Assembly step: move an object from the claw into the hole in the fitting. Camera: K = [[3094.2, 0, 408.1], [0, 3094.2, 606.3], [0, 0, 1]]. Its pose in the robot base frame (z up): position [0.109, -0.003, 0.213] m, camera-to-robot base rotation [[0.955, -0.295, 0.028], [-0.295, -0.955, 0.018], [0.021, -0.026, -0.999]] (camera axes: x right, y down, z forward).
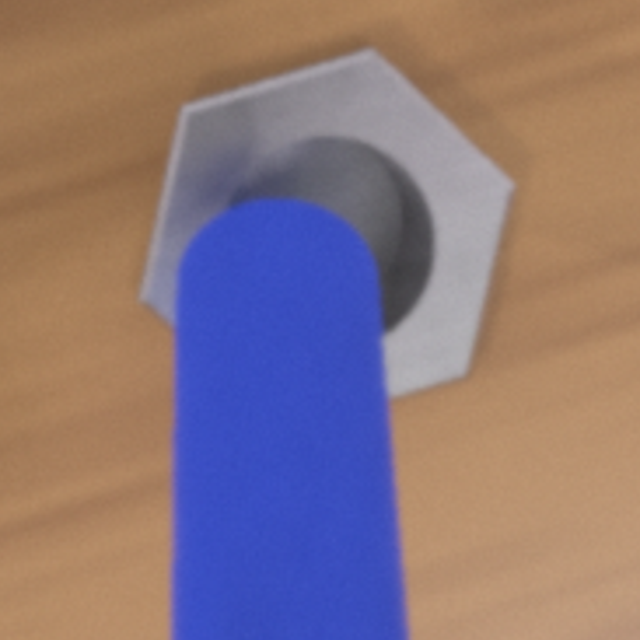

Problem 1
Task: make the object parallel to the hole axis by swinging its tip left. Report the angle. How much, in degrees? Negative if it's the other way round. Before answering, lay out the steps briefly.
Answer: Tip at (277, 287)
20 mm back along its center line: (286, 526)
If it were straight, that would be at (296, 320)
The difference has a component of 9.1 px left
At about 23.35 px/mm, that's 9.1 / 23.35 = 0.4 mm
Its tail end leans asin(0.4 / 20) = 1° that way, so its tip points right
So: 1

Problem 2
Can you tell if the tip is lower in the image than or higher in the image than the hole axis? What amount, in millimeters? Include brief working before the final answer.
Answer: Tip at (277, 287), hole at (328, 244)
Gap along the axis ≈ 20.6 mm
Pushed straight in, it lands at (262, 260)
Its miss has a component of 15.5 px down in the image
Scale that way ≈ 18.22 px/mm
Offset = 15.5 / 18.22 = 0.9 mm
So: lower, 0.9 mm

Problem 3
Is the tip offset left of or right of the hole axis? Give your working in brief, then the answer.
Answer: Tip at (277, 287), hole at (328, 244)
Gap along the axis ≈ 20.6 mm
Pushed straight in, it lands at (262, 260)
Its miss has a component of 66.1 px left
Scale that way ≈ 18.13 px/mm
Offset = 66.1 / 18.13 = 3.6 mm
So: left

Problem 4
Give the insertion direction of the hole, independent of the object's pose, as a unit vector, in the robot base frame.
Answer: [0.00, 0.21, -0.98]

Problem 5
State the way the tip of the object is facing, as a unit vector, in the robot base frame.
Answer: [0.15, 0.60, -0.78]

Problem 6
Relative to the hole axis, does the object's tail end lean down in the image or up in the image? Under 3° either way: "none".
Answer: down

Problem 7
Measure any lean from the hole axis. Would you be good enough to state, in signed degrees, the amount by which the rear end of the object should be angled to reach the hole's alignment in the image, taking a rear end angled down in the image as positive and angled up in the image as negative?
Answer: -27°

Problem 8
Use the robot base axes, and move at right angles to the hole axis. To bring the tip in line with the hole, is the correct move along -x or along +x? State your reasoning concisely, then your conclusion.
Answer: Move right ≈ 3.6 mm, along [0.96, -0.28, -0.06]
Move down in the image ≈ -0.9 mm, along [-0.29, -0.94, -0.20]
x: 3.6 × 0.96 + -0.9 × -0.29 = 3.7 mm
So: +x
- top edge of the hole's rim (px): (327, 135)
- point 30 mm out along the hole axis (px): (365, 282)
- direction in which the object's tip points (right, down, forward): [-0.05, -0.60, 0.80]
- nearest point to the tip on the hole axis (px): (352, 269)
